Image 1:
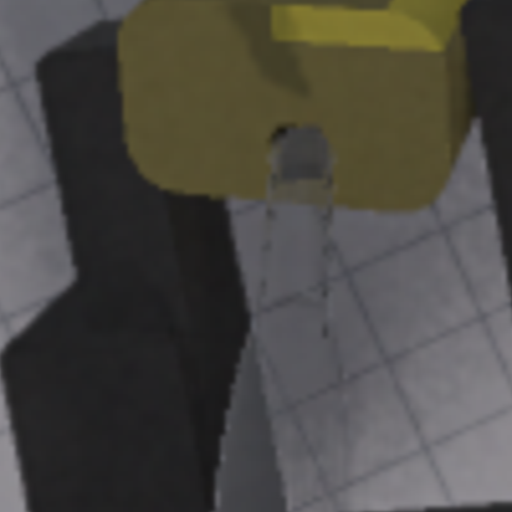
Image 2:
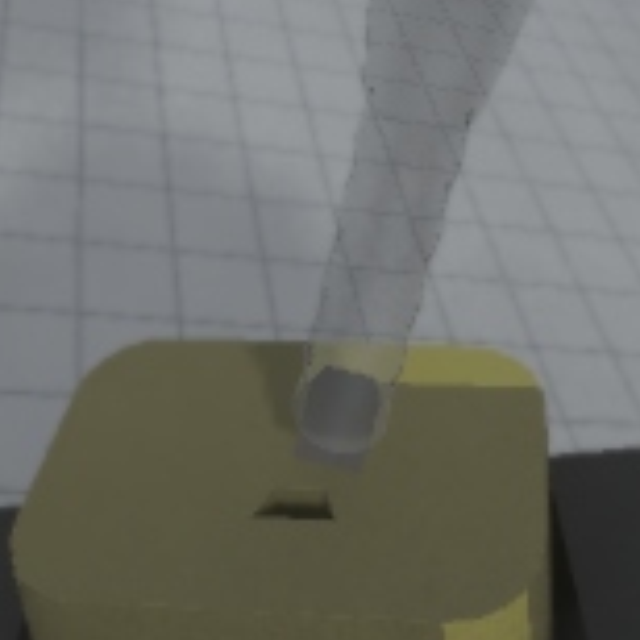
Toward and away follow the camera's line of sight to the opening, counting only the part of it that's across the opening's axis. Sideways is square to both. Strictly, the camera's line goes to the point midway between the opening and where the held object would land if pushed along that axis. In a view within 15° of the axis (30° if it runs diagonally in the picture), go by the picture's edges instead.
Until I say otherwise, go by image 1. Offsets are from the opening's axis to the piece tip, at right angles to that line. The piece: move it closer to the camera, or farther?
Farther
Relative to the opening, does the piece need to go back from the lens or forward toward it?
Back from the lens, 2.8 mm.
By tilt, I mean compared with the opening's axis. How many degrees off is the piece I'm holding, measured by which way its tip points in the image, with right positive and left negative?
-15°
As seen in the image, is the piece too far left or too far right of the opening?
Too far right
